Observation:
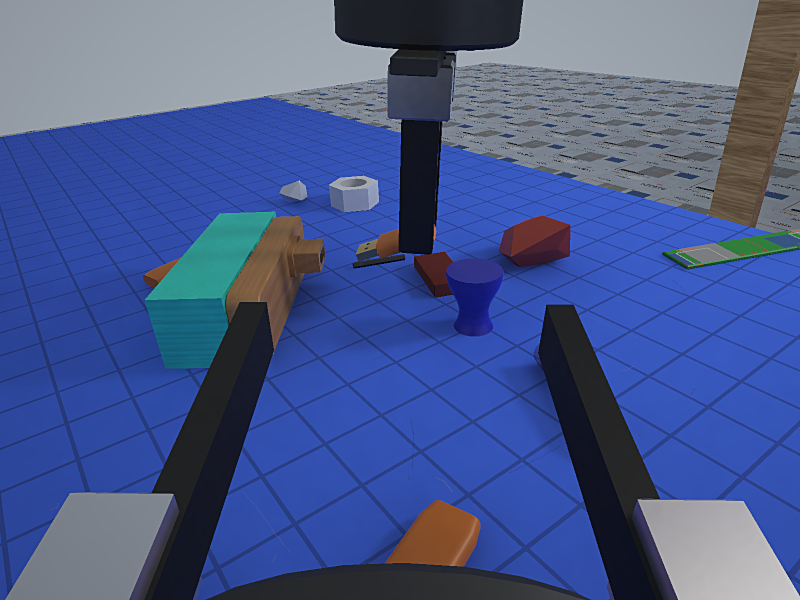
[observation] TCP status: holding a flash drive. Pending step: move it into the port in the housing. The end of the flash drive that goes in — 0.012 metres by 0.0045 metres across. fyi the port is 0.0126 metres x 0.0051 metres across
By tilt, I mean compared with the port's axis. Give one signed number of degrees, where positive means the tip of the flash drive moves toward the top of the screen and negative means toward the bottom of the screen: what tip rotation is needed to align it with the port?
15

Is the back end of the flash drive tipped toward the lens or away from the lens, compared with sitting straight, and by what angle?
Toward the lens, 13°

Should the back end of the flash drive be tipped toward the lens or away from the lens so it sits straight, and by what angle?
Away from the lens, 13°
